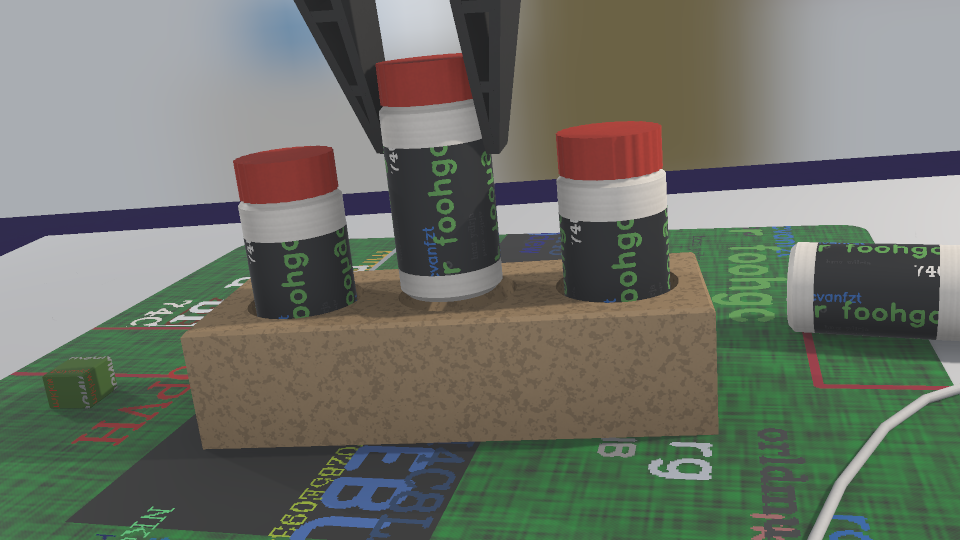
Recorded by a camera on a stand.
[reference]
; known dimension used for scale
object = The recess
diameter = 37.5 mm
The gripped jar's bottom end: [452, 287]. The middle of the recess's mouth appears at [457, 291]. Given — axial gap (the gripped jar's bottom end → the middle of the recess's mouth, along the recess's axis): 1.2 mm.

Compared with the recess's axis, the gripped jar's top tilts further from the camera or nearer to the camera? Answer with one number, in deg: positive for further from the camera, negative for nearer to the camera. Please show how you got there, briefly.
If it were straight, the gripped jar would be seen about 73° from end-on
It's seen about 73° from end-on
Its top leans 73 - 73 = 0°
So: 0
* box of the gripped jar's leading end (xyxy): [408, 273, 496, 302]
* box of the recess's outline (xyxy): [398, 273, 516, 311]
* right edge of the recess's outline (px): [516, 284]
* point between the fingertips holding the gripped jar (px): [441, 148]
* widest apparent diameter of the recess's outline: 118 px
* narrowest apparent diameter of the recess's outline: 36 px
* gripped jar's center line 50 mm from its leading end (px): [435, 129]
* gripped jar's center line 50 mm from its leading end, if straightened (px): [435, 129]
